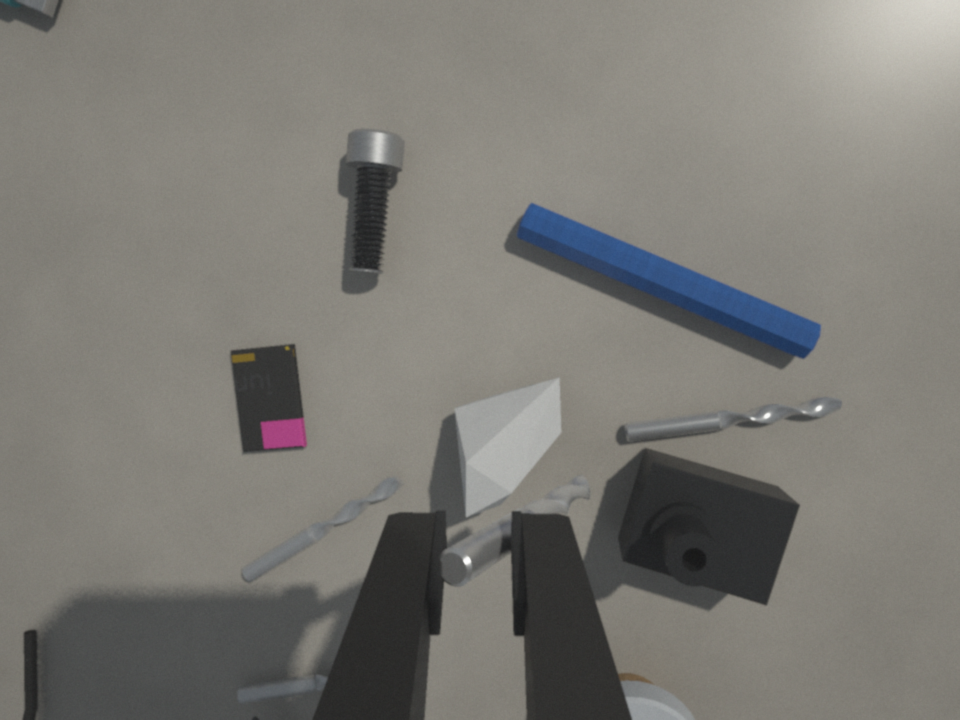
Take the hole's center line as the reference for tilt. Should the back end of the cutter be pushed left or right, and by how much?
Right, 17.1°
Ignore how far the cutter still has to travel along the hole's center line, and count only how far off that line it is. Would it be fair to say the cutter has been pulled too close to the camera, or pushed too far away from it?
pulled
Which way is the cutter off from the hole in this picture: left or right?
left
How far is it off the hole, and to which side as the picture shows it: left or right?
17.4 mm to the left
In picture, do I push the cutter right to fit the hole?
Yes
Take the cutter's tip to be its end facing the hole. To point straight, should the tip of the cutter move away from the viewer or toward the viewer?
toward
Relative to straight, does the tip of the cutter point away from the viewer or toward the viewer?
away
